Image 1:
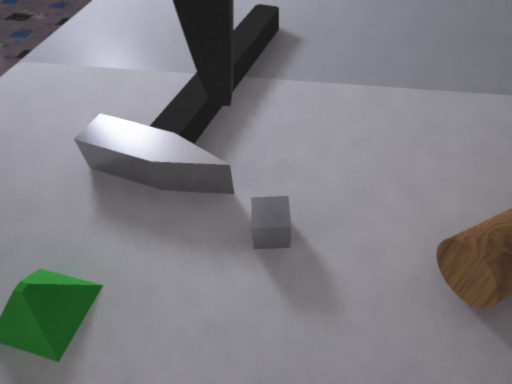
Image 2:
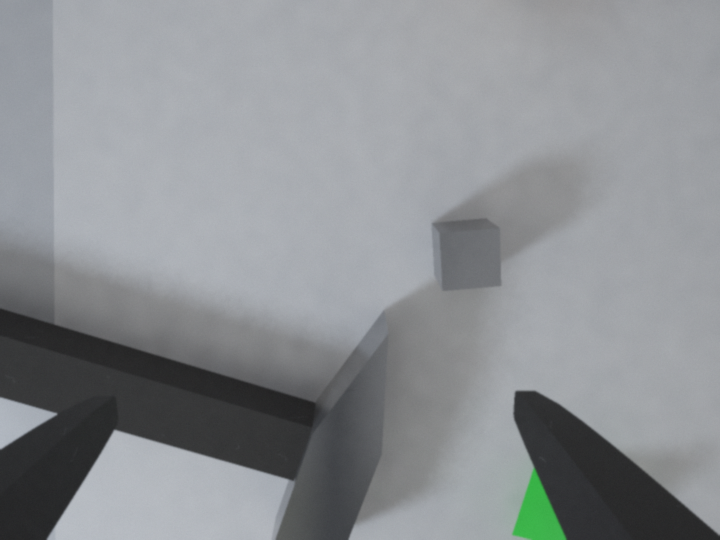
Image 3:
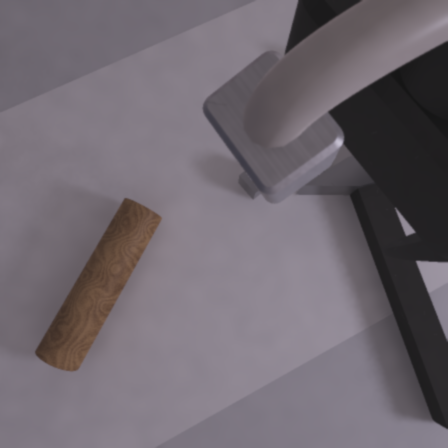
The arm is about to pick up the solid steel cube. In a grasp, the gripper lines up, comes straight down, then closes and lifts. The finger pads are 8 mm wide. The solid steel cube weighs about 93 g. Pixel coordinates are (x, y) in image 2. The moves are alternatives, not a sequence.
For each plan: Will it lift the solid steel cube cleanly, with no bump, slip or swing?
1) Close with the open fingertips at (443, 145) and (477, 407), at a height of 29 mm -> No
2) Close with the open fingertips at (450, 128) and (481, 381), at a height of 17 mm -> Yes
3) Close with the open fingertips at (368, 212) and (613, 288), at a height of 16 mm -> Yes
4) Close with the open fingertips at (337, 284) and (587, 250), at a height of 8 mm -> Yes
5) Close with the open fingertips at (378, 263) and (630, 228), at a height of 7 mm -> Yes
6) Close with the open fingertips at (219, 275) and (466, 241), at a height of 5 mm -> No
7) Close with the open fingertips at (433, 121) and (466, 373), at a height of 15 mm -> Yes
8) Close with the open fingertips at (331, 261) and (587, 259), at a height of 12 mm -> Yes
